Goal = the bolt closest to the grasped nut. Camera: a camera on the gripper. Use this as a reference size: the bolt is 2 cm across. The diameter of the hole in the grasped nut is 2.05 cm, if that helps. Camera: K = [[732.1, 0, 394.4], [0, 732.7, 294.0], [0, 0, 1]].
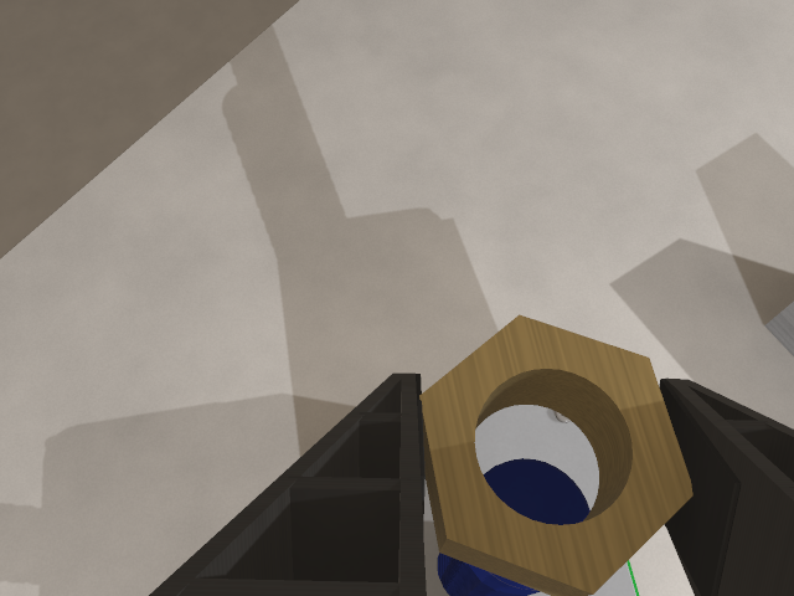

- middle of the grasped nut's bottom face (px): (531, 470)
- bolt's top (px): (529, 521)
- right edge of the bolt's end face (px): (589, 521)
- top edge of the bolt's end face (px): (525, 461)
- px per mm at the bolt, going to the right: 6.6
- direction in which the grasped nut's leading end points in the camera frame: [0.00, 0.42, 0.91]
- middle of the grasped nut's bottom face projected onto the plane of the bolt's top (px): (527, 474)
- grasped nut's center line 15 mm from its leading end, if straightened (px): (550, 446)
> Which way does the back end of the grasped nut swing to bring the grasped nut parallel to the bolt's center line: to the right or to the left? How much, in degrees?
0 degrees
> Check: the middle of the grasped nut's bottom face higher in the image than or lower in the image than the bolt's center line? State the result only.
higher
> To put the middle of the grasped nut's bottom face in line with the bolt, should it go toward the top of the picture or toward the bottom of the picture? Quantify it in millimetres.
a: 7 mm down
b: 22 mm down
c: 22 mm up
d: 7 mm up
a
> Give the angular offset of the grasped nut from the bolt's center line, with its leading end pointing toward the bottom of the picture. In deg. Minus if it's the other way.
0
